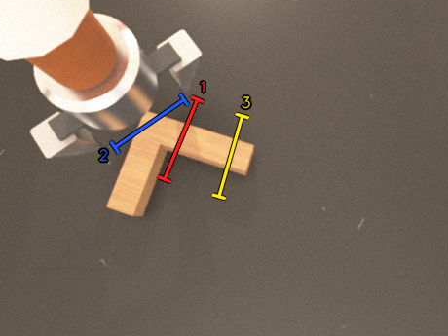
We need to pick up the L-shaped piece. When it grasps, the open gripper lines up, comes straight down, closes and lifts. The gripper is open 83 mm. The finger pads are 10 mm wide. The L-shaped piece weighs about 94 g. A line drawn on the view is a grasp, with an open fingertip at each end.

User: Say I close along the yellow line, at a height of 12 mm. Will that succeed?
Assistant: Yes
